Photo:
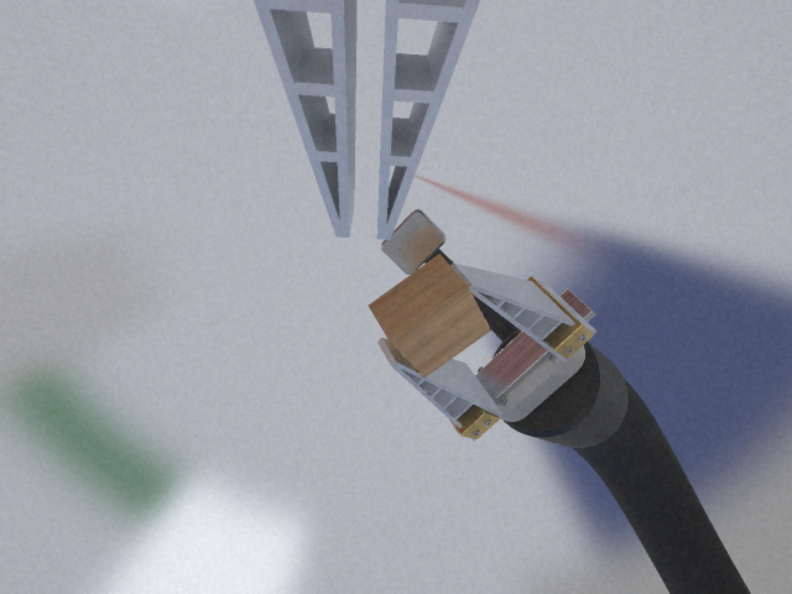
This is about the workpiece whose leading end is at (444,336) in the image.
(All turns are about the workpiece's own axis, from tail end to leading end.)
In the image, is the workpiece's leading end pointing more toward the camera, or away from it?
toward
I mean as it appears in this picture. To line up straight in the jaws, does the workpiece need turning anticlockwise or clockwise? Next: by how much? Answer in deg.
anticlockwise, 16°
